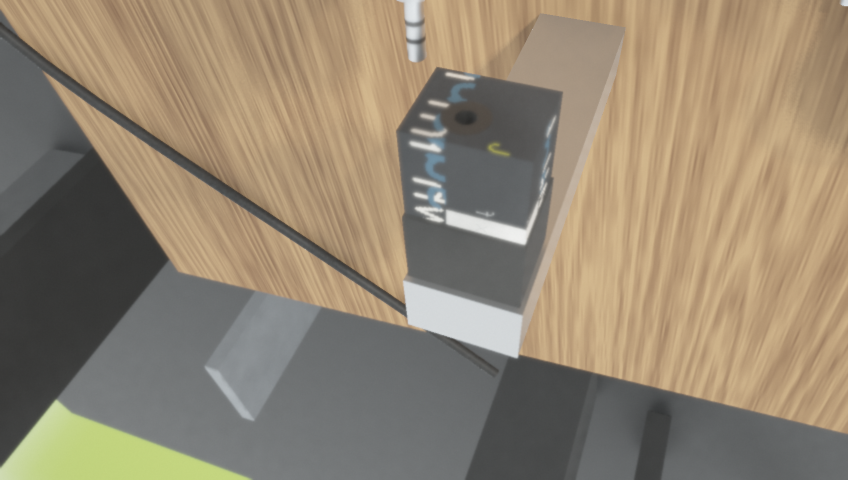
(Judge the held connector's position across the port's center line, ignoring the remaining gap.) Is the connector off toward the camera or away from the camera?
away from the camera
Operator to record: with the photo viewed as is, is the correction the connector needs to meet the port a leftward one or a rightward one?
Rightward
